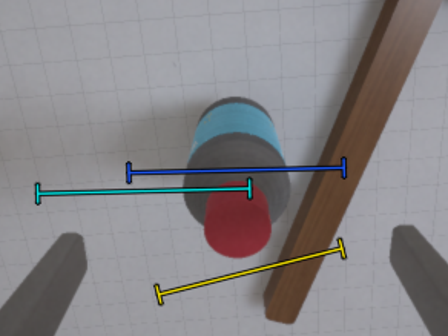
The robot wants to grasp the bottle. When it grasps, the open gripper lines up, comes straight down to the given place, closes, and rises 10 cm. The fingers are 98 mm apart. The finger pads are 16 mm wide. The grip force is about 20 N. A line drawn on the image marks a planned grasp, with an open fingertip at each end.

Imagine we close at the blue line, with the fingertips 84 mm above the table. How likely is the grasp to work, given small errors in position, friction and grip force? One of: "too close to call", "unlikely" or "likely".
unlikely
